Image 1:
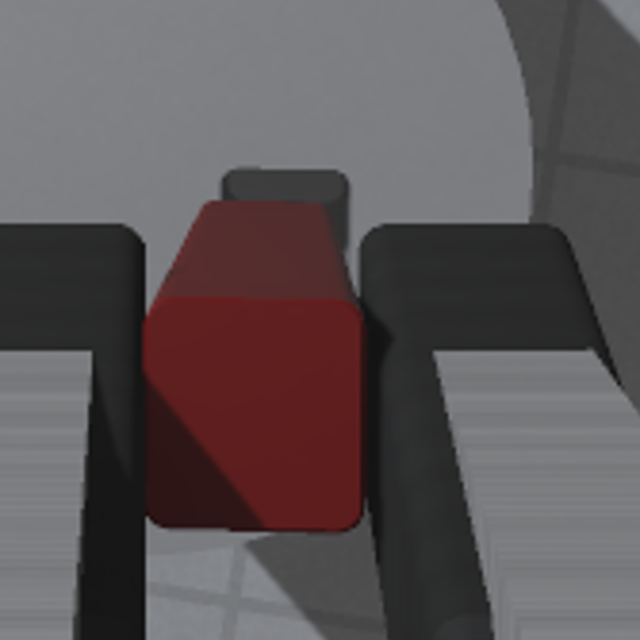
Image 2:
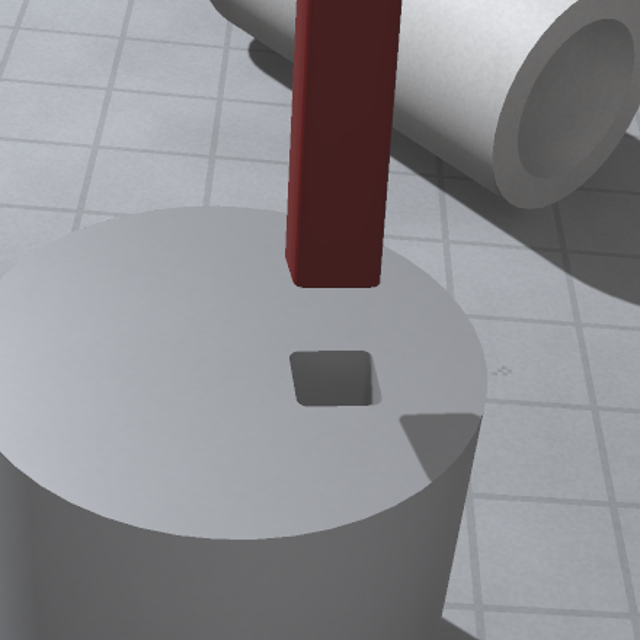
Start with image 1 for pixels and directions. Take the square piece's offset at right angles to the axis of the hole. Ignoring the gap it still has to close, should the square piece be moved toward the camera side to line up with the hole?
No
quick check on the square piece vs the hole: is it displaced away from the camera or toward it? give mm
toward the camera, 1.3 mm
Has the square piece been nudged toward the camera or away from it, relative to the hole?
Toward it
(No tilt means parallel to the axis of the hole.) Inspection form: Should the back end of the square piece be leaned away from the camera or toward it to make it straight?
The back end should be leaned 13° away from the camera.
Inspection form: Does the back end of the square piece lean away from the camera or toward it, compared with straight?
The back end leans 13° toward the camera.
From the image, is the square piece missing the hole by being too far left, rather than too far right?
Yes
